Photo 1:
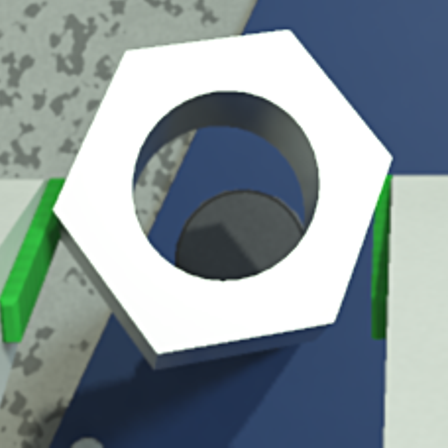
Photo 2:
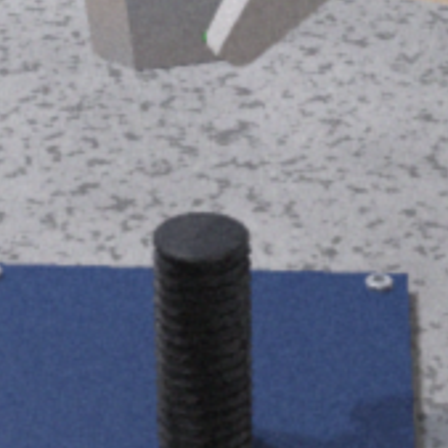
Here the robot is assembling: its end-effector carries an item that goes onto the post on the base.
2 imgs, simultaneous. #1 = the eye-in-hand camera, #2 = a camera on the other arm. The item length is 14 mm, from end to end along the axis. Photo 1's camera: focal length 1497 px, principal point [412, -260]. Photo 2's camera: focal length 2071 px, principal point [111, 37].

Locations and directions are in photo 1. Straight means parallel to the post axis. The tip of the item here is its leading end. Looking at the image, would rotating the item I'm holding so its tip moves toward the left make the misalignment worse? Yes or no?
Yes

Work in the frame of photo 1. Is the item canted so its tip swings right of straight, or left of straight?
Left

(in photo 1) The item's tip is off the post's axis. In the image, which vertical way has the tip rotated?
Down

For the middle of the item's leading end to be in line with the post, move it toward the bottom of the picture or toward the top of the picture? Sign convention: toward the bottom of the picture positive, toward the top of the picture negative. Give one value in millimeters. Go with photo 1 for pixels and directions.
0.9

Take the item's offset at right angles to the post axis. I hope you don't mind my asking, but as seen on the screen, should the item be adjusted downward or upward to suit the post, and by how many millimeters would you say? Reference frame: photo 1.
Downward, 0.9 mm
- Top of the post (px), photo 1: [240, 258]
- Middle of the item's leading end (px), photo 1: [217, 213]
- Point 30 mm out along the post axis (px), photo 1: [207, 226]
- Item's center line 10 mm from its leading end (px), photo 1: [224, 191]
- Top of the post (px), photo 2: [201, 233]
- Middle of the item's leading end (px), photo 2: [189, 43]
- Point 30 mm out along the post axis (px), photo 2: [197, 57]
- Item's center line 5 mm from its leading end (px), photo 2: [184, 11]
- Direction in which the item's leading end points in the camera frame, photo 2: [0.14, 0.96, 0.24]
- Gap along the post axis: 31.9 mm
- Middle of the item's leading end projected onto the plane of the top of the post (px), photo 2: [193, 230]
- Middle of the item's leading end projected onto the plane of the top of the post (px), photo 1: [251, 249]

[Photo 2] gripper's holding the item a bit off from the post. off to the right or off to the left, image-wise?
to the left

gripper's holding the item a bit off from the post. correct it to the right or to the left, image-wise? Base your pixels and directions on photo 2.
to the right
